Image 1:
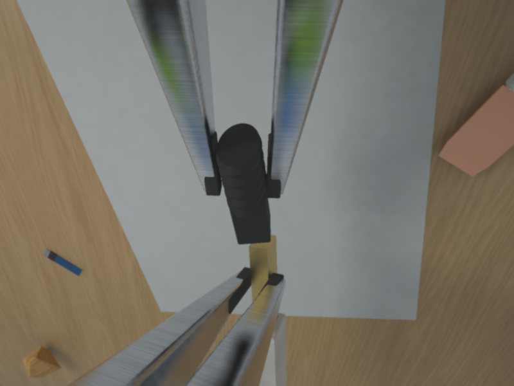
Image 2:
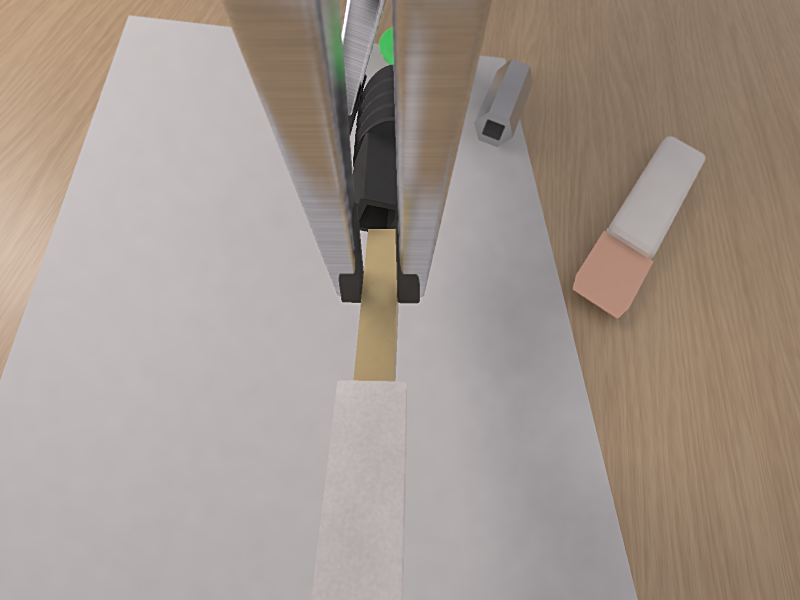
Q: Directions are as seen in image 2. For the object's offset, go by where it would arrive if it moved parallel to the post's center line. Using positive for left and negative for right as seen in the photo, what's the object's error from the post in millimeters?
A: +3 mm
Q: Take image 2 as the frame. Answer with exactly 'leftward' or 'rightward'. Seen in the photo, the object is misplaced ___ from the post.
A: leftward
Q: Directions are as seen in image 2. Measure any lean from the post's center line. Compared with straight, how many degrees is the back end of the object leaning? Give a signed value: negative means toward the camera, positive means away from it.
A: -17°
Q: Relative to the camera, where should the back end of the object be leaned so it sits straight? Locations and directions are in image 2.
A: Away from the camera
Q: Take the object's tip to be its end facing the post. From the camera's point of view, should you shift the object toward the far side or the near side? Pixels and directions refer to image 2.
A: The far side
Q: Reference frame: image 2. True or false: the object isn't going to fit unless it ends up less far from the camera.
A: False
